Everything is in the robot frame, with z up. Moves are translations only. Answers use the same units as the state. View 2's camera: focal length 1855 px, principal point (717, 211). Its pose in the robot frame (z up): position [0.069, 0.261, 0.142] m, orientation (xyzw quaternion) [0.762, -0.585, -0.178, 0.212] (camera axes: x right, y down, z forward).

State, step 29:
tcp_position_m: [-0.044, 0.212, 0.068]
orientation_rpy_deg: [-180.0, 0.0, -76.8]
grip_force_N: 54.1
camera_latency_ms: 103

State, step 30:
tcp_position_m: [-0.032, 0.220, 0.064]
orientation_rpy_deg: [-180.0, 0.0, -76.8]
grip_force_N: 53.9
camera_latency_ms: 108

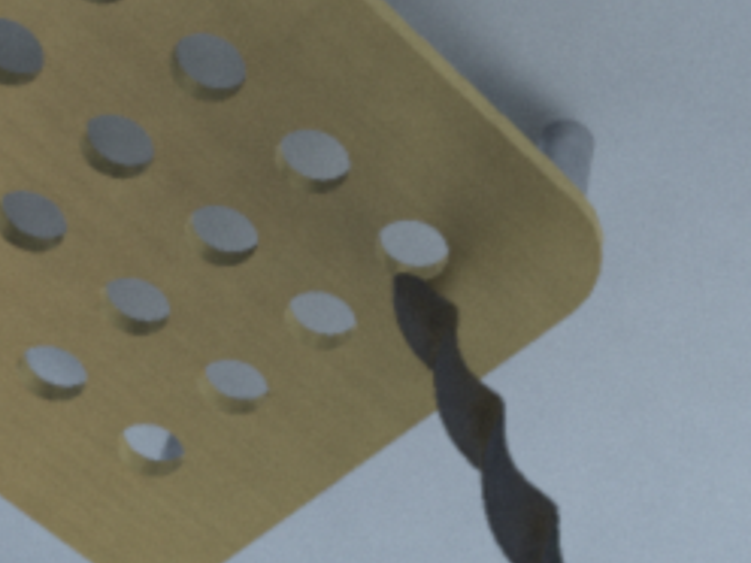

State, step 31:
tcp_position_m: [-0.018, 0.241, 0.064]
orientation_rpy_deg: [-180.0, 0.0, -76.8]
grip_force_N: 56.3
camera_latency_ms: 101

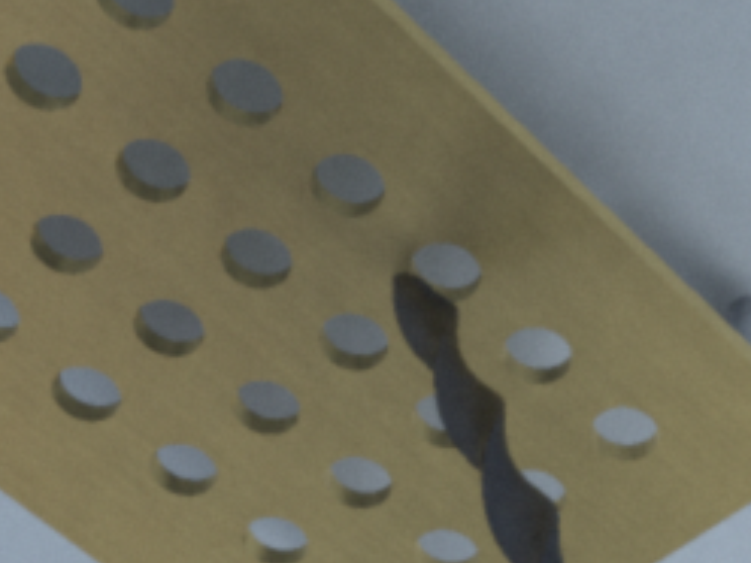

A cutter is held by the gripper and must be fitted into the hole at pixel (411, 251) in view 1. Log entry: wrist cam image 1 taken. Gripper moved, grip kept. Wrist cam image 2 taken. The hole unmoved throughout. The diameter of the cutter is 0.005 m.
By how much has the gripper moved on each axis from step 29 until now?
[0.026, 0.029, -0.004]
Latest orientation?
[-180.0, 0.0, -76.8]
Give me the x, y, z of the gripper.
[-0.018, 0.241, 0.064]
